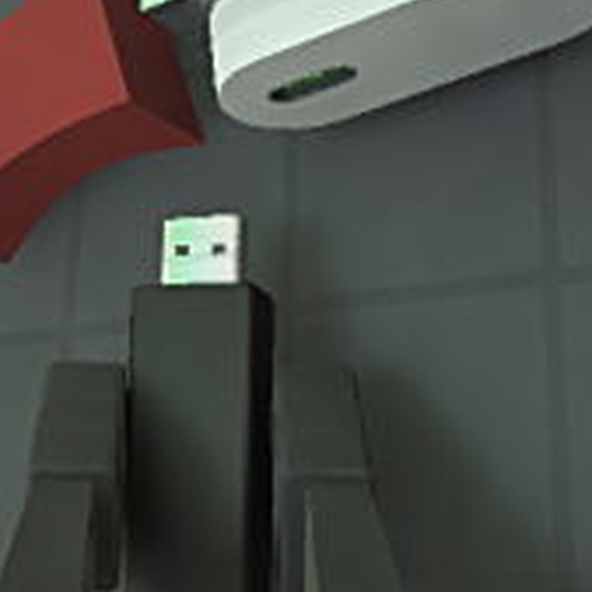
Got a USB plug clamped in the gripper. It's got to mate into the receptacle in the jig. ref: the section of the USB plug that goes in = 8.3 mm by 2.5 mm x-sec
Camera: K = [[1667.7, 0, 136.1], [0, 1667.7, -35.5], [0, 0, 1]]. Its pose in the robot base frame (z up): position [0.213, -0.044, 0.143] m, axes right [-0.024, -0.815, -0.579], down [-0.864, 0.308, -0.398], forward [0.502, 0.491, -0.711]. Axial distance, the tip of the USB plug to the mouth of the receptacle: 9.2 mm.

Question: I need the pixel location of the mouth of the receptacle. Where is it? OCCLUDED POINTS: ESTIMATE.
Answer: (312, 84)
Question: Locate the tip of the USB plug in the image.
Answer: (205, 219)
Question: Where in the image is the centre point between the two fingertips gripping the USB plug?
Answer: (199, 420)
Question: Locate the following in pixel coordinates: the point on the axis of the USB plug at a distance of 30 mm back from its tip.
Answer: (197, 544)
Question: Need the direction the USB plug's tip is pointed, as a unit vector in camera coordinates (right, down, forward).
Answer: [0.04, -0.92, 0.38]
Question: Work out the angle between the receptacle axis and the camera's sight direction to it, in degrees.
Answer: 62.8°
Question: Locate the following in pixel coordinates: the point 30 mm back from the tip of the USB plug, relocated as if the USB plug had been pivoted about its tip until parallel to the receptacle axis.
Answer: (235, 535)
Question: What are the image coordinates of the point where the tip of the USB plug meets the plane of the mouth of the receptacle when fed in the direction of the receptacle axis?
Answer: (197, 133)
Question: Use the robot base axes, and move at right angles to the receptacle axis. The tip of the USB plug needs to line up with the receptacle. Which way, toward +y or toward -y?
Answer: -y
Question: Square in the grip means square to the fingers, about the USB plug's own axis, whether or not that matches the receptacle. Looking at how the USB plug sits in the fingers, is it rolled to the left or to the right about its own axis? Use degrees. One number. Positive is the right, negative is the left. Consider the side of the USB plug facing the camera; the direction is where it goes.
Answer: -17.7
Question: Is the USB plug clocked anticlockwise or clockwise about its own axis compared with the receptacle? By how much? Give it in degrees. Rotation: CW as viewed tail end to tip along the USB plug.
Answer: Clockwise, 15.6°
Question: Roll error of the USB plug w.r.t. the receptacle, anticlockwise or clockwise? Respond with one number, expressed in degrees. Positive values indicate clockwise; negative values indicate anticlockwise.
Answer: 15.6
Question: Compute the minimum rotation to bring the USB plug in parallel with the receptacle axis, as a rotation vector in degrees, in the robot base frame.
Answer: [0, 4, 10]
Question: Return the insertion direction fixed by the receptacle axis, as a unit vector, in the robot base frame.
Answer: [1.00, 0.05, 0.00]
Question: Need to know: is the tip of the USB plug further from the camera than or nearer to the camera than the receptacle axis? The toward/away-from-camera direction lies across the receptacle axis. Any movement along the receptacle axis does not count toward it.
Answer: Further
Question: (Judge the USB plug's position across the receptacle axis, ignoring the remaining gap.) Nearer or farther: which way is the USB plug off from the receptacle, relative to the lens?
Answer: Farther
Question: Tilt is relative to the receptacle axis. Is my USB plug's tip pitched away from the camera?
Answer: No.
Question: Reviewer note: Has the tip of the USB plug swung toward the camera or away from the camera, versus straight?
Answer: The tip has swung 8.7° toward the camera.
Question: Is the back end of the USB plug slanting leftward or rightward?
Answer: It slants leftward.
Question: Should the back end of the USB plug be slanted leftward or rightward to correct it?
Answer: It should be slanted rightward.
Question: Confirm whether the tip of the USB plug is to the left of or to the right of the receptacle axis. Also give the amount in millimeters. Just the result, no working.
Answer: Left, 11.7 mm
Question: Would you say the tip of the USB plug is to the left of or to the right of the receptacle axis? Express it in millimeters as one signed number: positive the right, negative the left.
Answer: -11.7
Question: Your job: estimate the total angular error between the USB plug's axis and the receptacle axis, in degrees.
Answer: 11.2°
